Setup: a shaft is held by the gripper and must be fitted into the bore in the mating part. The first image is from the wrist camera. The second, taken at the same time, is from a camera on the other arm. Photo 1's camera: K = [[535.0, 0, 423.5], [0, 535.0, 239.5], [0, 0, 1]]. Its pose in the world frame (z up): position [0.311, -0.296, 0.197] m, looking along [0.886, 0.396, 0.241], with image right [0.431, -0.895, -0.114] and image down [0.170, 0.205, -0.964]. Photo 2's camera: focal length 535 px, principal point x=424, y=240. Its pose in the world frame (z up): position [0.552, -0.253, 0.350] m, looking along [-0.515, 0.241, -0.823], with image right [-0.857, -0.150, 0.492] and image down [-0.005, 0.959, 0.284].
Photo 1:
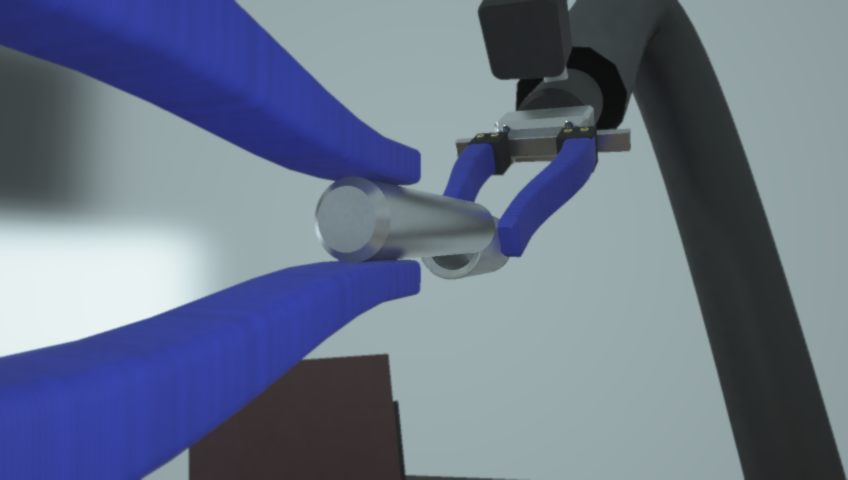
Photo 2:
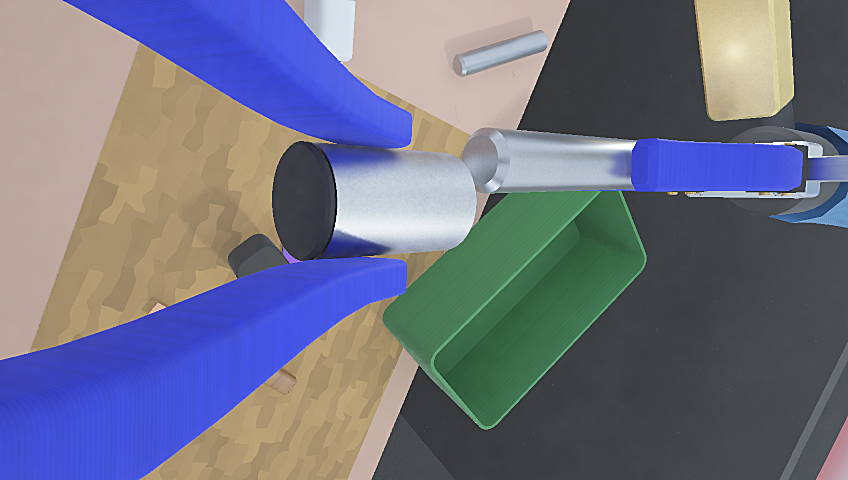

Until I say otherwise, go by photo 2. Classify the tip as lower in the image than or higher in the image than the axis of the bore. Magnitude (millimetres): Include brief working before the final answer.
Tip at x=479, y=160, bore at x=442, y=201
Gap along the axis ≈ 7.1 mm
Pushed straight in, it lands at x=459, y=158
Its miss has a component of 43.5 px toward the top of the picture
Scale that way ≈ 4.1 px/mm
Offset = 43.5 / 4.1 = 10.6 mm
So: Higher, 10.6 mm
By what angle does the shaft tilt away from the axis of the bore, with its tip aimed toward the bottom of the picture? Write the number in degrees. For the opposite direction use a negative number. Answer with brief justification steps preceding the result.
Tip at x=479, y=160
50 mm back along its center line: x=590, y=163
If it were straight, that would be at x=590, y=168
The difference has a component of 5.2 px toward the top of the picture
At about 3.26 px/mm, that's 5.2 / 3.26 = 1.6 mm
Its back end leans asin(1.6 / 50) = 2° that way, so its tip points toward the bottom of the picture
So: 2
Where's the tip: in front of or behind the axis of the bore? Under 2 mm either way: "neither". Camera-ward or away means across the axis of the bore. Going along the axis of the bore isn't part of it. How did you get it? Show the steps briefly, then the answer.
Photo 2: tip at x=479, y=160, bore at x=442, y=201
Photo 1: tip at x=471, y=227, bore at x=449, y=244
Let g be the gap along the axis, d the offset away from photo 2's camera, and s the offset downward in photo 2
s ≈ -10.6 mm
In photo 2 it looks 9.1 mm out along the axis: 0.74 g - 0.68 d - 0.04 s = 9.1
In photo 1 it looks -5.3 mm across the axis (down is positive): 1.0 d + 0.01 s = -5.3
Solving: g = 7.0 mm, d = -5.2 mm
So: In front
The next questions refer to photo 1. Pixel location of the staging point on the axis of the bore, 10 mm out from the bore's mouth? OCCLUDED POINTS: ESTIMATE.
x=438, y=244
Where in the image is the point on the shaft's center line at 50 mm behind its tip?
x=410, y=223
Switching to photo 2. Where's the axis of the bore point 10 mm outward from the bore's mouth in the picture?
x=470, y=202
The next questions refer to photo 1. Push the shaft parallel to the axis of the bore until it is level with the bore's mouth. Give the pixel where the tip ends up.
x=478, y=228
